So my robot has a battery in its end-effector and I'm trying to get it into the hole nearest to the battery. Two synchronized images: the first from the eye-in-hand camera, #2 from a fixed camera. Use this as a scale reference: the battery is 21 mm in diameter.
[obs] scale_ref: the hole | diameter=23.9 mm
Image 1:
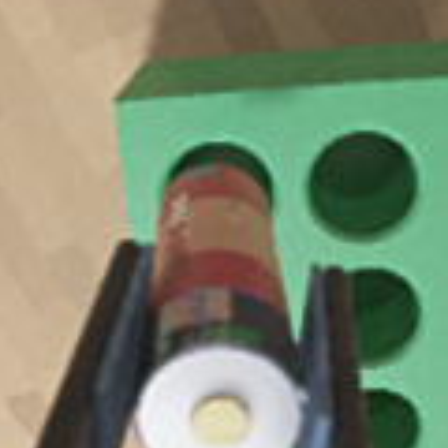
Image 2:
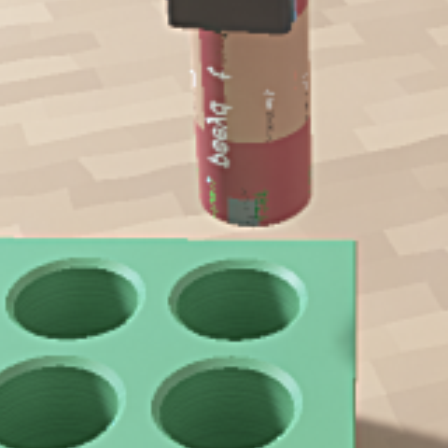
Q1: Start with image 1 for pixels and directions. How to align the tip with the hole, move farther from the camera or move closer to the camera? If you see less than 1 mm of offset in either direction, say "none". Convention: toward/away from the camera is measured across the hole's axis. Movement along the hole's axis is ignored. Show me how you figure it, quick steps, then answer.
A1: Image 1: tip at [213, 217], hole at [219, 196]
Image 2: tip at [255, 193], hole at [238, 298]
Let g be the gap along the axis, d the offset away from image 1's camera, and s the offset to the right in image 1
s ≈ -0.3 mm
In image 1 it looks 4.1 mm out along the axis: 0.32 g + 0.95 d = 4.1
In image 2 it looks 19.0 mm out along the axis: 0.81 g + 0.2 d - 0.55 s = 19.0
Solving: g = 24.2 mm, d = -3.8 mm
Answer: Farther
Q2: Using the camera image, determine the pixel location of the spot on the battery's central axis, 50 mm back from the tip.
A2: [217, 341]
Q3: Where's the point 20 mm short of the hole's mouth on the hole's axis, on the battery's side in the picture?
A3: [213, 229]
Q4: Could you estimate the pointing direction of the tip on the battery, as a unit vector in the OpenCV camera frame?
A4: [-0.02, -0.30, 0.95]
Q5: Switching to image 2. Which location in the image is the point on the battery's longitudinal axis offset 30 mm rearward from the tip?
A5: [250, 57]
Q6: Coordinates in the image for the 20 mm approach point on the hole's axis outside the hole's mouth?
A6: [235, 210]
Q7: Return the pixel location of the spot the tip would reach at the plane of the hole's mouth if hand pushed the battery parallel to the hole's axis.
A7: [258, 301]
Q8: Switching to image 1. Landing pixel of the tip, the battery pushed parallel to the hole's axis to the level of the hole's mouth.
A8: [221, 178]
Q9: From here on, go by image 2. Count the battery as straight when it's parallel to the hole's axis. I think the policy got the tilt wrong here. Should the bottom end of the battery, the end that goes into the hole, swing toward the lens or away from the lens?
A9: toward
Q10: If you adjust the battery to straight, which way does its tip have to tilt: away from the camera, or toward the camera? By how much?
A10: Toward the camera, 4 degrees
